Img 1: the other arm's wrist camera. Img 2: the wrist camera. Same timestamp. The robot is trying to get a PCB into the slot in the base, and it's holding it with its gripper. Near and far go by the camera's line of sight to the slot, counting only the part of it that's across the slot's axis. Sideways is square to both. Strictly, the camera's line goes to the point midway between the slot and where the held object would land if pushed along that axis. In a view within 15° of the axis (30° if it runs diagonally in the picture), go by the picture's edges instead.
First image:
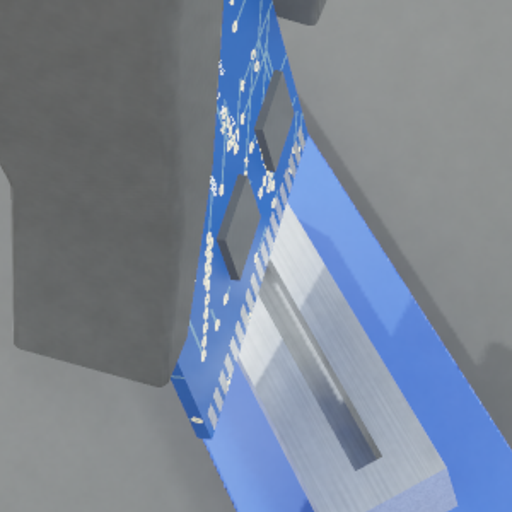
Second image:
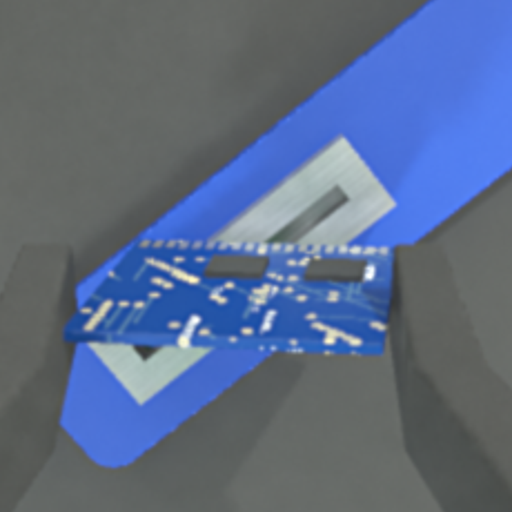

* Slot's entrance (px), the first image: (295, 332)
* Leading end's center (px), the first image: (256, 277)
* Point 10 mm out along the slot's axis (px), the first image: (274, 275)
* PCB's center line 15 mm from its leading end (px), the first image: (231, 203)
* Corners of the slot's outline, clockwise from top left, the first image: (219, 225), (244, 213), (382, 456), (355, 471)
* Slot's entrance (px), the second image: (239, 274)
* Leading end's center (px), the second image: (266, 248)
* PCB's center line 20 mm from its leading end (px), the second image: (246, 289)
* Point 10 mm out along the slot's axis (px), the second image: (238, 287)
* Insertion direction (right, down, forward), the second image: [0.00, -0.23, 0.97]
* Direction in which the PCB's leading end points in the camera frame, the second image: [0.14, -0.33, 0.94]
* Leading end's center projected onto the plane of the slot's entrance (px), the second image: (266, 243)
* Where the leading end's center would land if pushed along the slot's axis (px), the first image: (265, 300)
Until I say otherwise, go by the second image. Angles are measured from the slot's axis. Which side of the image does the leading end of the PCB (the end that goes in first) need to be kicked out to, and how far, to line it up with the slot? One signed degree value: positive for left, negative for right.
7.9°
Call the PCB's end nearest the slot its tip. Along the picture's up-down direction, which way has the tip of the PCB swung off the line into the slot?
Upward
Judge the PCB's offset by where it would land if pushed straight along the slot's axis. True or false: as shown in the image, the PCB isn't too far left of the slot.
True
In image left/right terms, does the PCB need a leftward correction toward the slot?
Yes
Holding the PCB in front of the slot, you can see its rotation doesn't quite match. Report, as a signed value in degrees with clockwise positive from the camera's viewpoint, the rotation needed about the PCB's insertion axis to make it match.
-38.7 degrees
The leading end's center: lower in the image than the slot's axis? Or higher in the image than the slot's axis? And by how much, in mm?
5 mm higher
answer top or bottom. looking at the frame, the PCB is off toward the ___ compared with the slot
top
